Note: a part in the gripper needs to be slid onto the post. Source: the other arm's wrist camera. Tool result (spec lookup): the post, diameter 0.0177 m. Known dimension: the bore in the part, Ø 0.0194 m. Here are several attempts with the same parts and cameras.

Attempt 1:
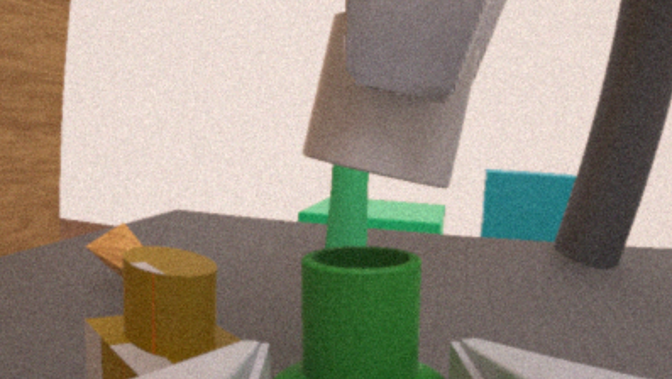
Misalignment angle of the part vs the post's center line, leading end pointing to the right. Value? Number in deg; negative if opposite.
-12.8

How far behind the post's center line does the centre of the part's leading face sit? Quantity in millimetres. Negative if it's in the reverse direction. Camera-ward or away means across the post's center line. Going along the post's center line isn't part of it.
0.6

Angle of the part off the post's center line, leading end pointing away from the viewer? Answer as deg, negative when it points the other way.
-2.3

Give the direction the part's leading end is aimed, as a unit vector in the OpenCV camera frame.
[-0.22, 0.97, 0.01]

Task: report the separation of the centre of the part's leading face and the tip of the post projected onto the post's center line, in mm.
12.6

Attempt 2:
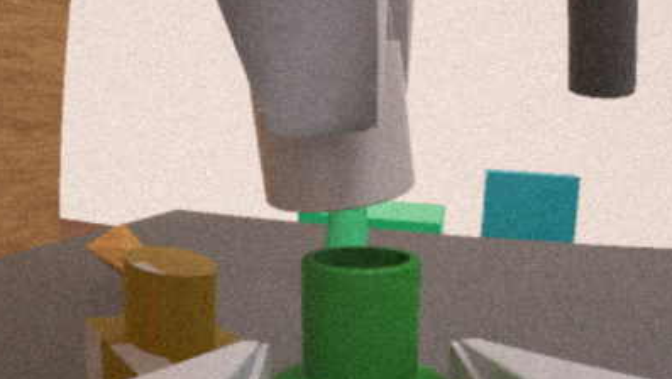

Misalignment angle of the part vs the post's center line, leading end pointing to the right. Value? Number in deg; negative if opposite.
7.1

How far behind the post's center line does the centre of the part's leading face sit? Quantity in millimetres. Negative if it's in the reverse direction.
0.6

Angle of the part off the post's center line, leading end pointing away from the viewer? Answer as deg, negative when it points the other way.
7.9

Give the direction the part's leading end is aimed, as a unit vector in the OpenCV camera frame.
[0.13, 0.98, 0.17]

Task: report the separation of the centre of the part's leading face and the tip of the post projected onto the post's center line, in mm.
9.7

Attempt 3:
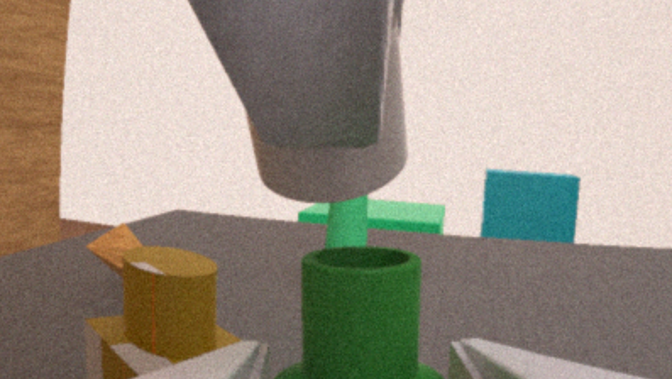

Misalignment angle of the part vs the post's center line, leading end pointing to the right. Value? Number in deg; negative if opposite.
6.3

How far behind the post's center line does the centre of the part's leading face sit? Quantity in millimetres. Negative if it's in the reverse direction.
0.9

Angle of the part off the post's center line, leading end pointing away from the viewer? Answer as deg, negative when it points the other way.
28.8

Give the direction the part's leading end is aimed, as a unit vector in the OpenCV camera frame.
[0.12, 0.85, 0.51]

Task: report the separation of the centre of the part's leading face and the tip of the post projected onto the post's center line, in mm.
14.3

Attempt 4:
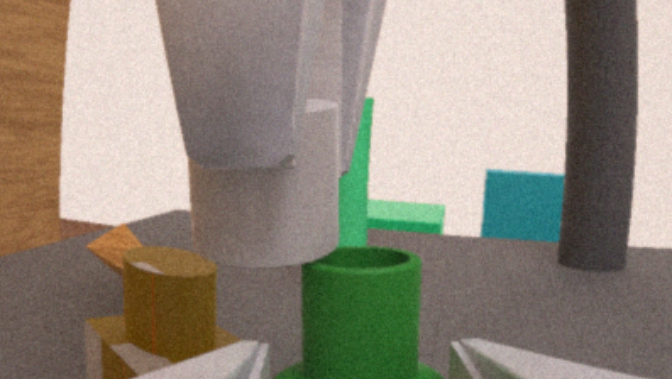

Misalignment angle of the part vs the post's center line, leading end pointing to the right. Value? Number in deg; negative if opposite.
0.7

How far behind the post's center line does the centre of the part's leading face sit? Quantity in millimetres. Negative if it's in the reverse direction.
2.7

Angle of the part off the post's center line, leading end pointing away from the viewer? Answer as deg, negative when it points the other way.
8.2

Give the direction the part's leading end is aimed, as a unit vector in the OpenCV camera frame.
[0.01, 0.98, 0.18]

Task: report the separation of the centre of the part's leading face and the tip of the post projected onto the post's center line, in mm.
1.7
